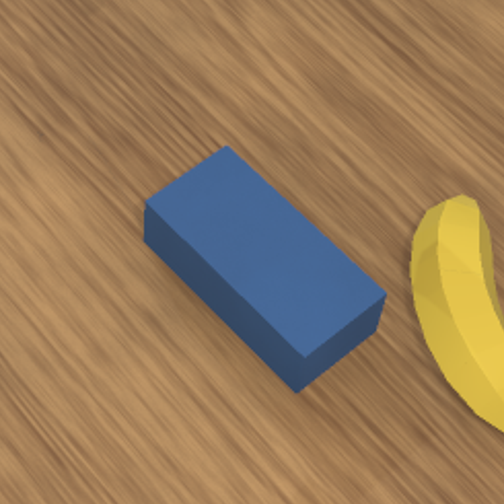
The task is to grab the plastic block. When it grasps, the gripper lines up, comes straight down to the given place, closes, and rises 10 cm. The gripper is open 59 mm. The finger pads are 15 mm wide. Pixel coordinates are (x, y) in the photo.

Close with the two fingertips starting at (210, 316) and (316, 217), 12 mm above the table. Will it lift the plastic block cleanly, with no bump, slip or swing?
Yes
